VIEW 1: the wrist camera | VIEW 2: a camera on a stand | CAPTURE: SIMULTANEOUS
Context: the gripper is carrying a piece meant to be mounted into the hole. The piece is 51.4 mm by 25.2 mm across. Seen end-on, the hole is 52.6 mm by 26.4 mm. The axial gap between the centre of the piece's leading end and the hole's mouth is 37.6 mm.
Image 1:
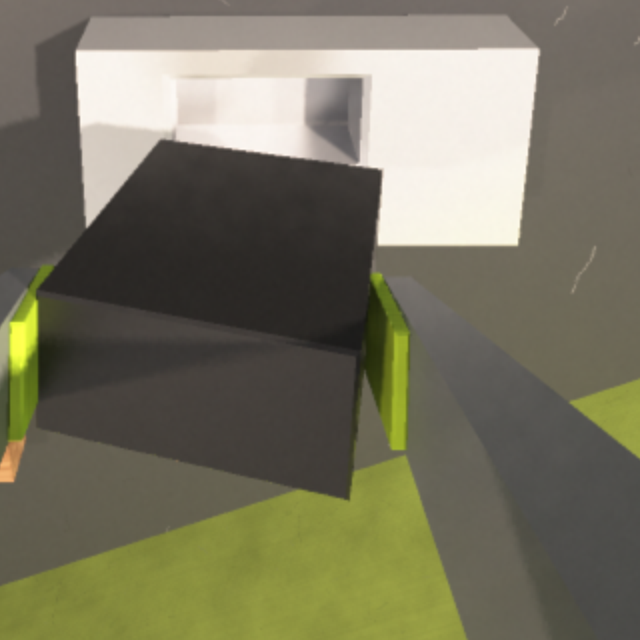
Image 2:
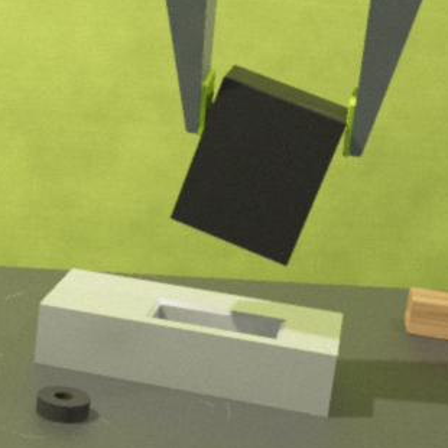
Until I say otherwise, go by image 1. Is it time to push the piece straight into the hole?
Not yet. Tilt the piece's rear end 13.0 deg right and 7.5 deg to the far side, pivoting on its leading end. Move the piece 1.9 mm right. Then guide it straight in.
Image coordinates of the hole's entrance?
(266, 125)
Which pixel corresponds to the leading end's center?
(266, 203)
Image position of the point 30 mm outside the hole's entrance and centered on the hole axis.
(272, 185)
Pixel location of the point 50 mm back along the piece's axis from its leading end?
(211, 336)
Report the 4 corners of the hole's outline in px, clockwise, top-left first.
(169, 81), (364, 81), (360, 168), (171, 168)
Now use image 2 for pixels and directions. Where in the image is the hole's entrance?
(216, 318)
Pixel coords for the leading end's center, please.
(232, 233)
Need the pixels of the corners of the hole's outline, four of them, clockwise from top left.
(161, 299), (281, 319), (276, 338), (150, 316)
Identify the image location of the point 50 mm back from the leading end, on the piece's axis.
(275, 126)
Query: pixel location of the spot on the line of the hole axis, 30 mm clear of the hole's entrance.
(225, 250)
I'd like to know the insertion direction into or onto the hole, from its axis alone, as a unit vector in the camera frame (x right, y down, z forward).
[-0.09, 0.97, 0.23]
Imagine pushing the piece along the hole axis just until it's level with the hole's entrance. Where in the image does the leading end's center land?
(221, 318)
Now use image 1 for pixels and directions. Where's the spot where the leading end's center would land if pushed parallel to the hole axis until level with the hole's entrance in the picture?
(259, 126)
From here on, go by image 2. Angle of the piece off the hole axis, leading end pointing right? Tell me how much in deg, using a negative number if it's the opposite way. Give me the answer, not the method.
-13.1
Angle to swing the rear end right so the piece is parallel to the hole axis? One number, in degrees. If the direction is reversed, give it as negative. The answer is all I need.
-13.1
